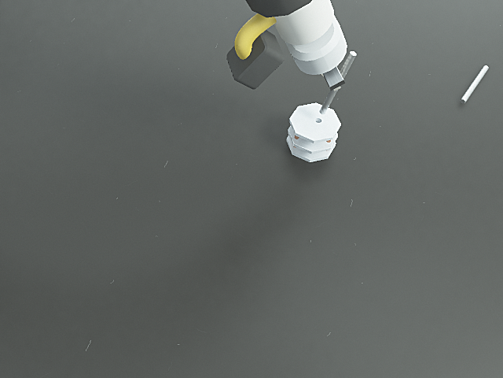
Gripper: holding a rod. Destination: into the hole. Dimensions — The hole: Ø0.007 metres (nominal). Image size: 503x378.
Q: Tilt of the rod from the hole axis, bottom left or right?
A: left
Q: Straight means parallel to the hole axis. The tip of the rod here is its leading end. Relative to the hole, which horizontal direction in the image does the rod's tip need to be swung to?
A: Right
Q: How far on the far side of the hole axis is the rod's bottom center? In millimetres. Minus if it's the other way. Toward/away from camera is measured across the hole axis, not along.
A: 1.4
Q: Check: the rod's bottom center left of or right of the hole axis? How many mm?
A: right, 2.0 mm
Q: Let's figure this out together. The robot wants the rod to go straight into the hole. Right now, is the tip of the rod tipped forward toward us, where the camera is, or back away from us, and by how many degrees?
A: Forward toward us, 8 degrees.
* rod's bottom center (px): (322, 112)
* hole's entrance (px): (318, 120)
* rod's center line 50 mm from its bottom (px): (341, 75)
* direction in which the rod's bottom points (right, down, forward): [-0.28, 0.61, 0.74]
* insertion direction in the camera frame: [-0.03, 0.57, 0.82]
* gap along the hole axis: 11.1 mm
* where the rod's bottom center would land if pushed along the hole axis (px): (320, 119)
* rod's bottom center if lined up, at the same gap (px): (319, 113)
